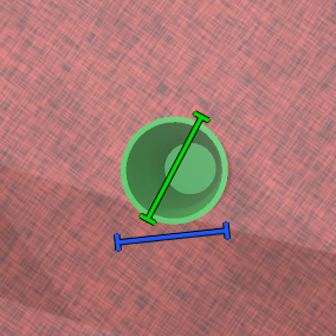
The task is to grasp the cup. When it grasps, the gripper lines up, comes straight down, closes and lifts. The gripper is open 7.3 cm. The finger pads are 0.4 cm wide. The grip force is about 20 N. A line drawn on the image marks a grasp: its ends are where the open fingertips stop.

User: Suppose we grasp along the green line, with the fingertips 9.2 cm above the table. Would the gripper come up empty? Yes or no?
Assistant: No
